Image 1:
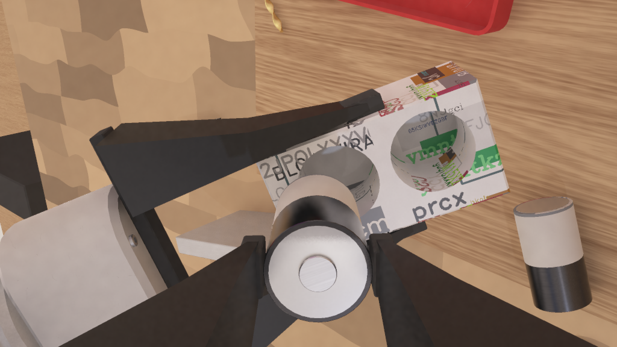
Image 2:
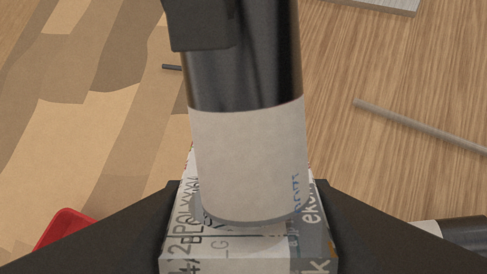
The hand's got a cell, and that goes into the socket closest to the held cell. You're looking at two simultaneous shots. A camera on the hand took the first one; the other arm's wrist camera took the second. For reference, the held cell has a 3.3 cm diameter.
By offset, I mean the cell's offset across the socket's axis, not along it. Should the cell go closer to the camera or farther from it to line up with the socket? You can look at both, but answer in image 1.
Closer

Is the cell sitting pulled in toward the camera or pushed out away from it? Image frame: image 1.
Pushed out away from the camera, 9.4 mm.

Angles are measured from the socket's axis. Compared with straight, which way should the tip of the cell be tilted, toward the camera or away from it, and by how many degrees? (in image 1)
Toward the camera, 6.3°

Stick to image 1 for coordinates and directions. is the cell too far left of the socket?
yes

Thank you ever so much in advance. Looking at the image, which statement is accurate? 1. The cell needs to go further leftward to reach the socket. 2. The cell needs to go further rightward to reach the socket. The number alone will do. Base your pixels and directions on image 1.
2

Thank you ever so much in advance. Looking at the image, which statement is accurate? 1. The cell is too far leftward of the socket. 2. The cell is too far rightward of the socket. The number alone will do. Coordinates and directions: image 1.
1

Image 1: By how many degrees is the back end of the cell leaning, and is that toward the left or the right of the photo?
1.6°, toward the right.
